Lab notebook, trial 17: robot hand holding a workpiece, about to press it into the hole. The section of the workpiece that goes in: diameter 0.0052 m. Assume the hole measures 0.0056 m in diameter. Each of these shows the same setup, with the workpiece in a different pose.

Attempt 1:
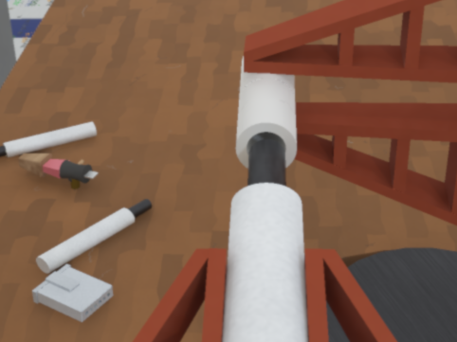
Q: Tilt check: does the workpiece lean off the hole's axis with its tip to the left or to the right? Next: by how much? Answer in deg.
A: 0°
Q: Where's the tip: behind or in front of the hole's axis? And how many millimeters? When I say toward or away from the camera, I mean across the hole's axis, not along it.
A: 0.0 mm
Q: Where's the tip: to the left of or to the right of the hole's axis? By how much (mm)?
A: 0.1 mm right
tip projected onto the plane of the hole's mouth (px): (267, 148)

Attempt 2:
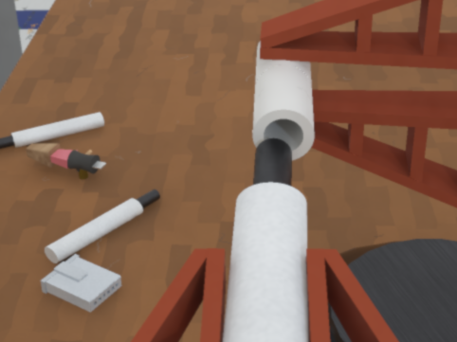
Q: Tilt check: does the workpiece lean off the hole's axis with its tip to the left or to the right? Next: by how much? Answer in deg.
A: 1° right
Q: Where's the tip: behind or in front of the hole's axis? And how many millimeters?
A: 2.2 mm behind
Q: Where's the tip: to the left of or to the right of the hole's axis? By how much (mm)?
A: 1.4 mm left
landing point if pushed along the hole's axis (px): (273, 149)

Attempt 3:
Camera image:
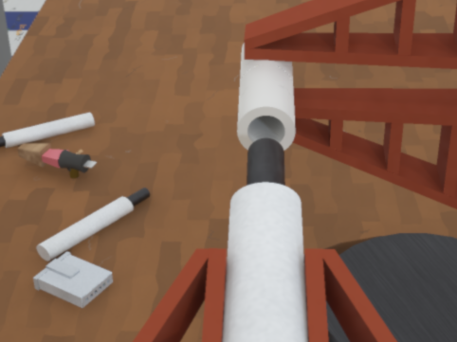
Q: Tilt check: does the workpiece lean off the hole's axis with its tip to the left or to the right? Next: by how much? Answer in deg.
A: 0°
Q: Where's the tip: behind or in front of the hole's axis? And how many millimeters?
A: 1.6 mm in front
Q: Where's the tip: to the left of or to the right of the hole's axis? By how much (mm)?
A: 0.0 mm
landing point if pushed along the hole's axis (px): (266, 122)

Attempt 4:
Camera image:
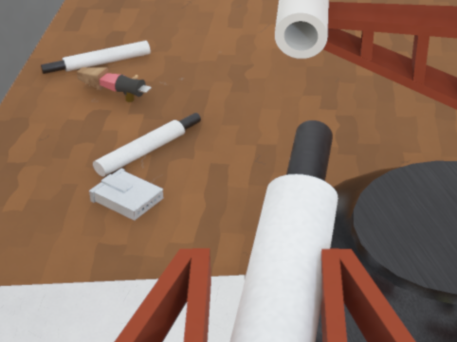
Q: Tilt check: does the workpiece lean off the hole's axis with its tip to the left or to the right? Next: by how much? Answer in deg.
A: 6° right
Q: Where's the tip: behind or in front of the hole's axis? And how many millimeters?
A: 0.7 mm in front
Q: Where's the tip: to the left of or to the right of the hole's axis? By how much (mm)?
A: 2.9 mm right
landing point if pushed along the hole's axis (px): (319, 33)

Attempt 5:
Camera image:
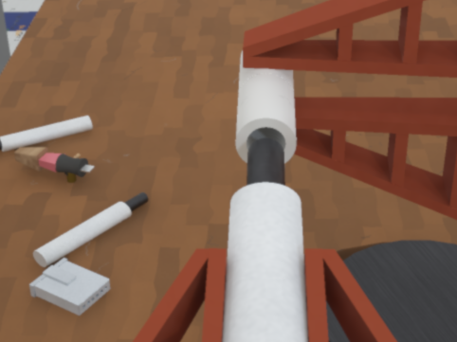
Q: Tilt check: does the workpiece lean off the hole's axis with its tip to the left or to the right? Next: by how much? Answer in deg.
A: 0°
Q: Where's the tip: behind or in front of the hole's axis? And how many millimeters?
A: 0.0 mm
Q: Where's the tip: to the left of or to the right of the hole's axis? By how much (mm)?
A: 0.0 mm
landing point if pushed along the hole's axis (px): (265, 143)
